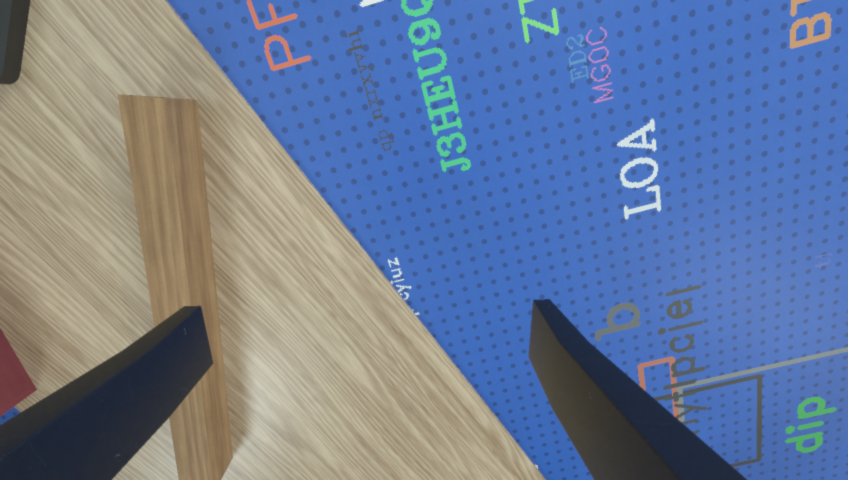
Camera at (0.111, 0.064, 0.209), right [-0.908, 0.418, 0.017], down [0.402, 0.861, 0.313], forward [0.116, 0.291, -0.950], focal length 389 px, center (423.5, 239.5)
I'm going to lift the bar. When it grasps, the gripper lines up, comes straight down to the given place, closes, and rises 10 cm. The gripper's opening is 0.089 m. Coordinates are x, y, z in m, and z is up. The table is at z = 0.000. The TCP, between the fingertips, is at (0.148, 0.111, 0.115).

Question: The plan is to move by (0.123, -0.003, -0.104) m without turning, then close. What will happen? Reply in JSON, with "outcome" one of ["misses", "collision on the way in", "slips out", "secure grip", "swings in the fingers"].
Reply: {"outcome": "secure grip"}

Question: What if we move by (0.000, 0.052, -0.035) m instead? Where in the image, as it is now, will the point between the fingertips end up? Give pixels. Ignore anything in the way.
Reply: (438, 386)

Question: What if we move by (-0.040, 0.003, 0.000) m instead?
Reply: (509, 285)

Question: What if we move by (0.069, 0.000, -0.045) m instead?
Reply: (231, 336)

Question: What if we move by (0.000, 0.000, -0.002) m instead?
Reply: (370, 329)

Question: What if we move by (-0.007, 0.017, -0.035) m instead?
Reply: (418, 311)

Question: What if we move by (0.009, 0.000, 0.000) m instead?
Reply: (341, 344)

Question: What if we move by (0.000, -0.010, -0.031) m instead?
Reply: (366, 260)

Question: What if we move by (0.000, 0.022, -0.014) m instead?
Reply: (405, 363)
